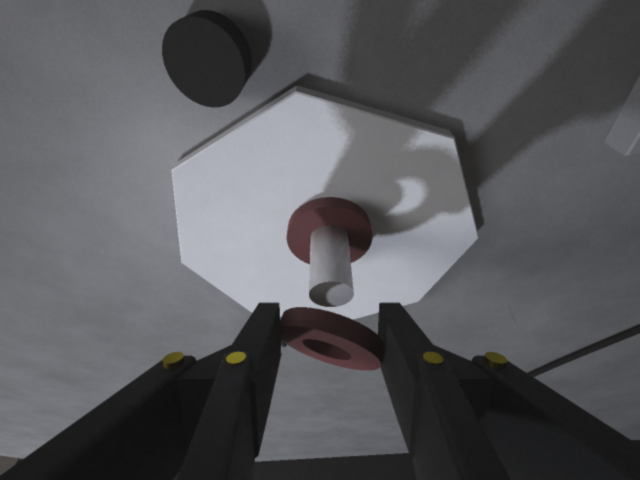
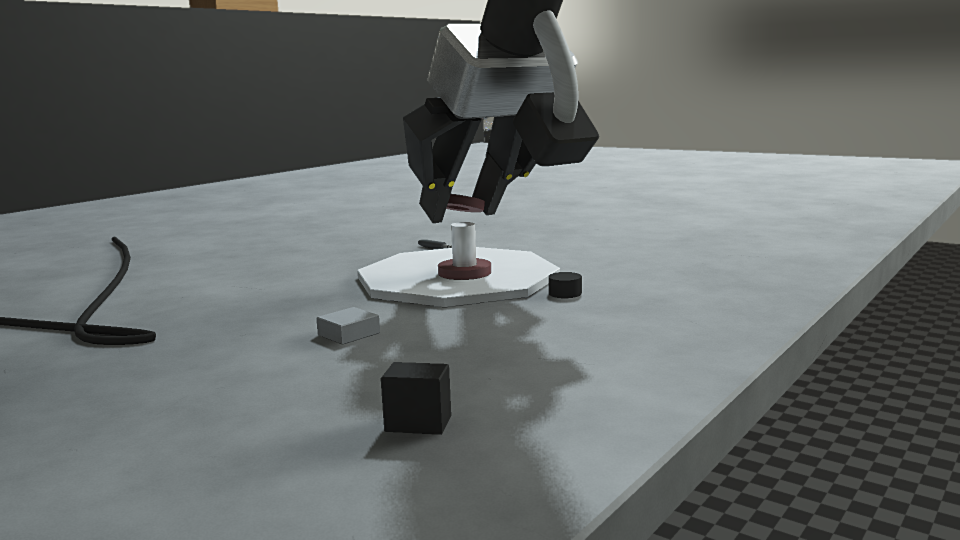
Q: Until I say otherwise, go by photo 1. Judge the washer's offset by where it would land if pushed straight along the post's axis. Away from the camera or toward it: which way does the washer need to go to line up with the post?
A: toward
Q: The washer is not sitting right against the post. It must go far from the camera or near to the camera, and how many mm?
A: Near to the camera, by 7.6 mm.
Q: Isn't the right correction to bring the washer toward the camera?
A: Yes
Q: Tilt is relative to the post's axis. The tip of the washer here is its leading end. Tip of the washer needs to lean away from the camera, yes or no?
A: Yes
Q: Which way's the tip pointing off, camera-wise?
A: Toward the camera.
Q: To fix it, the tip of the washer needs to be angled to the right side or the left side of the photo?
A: It needs to be angled to the left side.
